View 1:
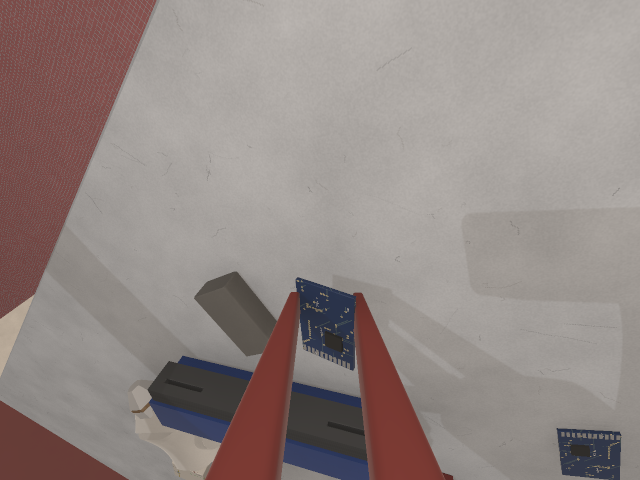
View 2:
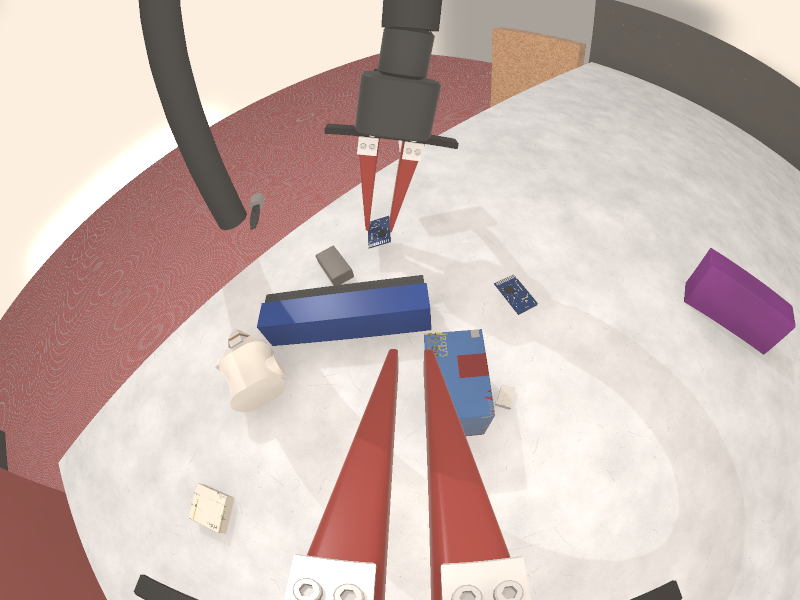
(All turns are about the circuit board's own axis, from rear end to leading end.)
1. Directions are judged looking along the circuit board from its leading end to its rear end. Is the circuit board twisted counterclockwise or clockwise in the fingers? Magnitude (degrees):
counterclockwise, 27°
